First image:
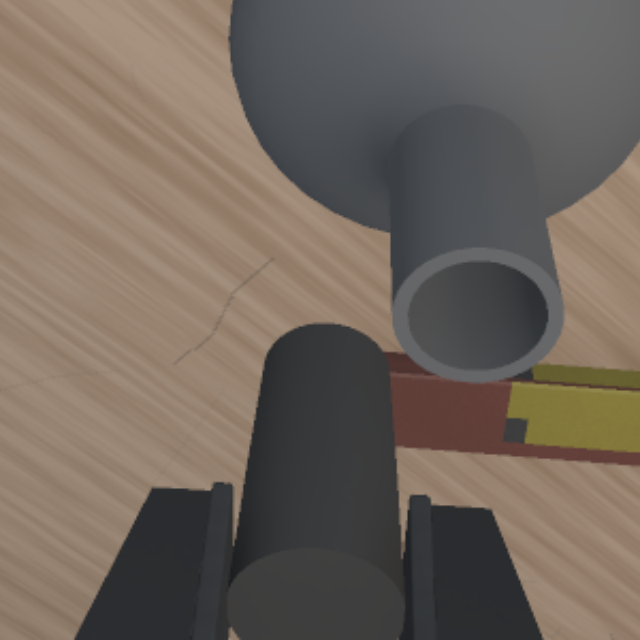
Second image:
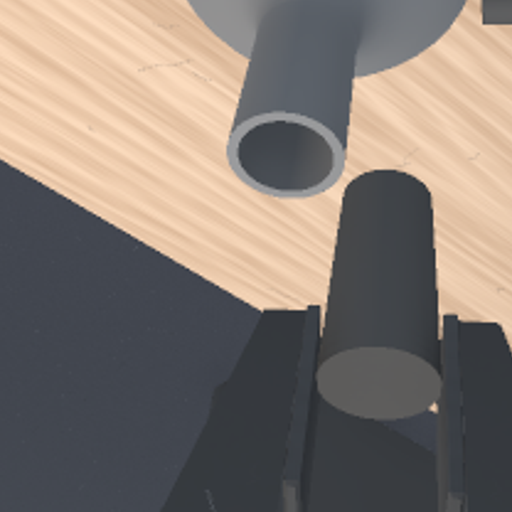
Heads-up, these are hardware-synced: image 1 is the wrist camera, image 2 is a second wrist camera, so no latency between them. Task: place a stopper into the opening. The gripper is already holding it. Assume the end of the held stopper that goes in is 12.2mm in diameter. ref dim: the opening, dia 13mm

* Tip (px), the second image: [387, 201]
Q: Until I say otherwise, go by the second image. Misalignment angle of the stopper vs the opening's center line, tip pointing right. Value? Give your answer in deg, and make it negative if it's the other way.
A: 0
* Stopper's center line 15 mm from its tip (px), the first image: [320, 503]
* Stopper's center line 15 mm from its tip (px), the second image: [382, 302]
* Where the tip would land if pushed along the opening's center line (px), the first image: [329, 316]
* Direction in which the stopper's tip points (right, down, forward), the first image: [0.07, -0.47, 0.88]
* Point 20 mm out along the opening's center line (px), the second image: [263, 280]
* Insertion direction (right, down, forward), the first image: [0.07, -0.47, 0.88]
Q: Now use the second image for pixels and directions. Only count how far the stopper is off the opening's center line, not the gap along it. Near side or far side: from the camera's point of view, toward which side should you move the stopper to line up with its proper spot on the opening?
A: Far side
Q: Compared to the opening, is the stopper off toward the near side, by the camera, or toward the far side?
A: Toward the near side, 2.1 mm.
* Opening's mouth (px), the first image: [477, 317]
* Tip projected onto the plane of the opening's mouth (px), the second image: [389, 157]
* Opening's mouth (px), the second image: [285, 157]
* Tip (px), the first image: [326, 372]
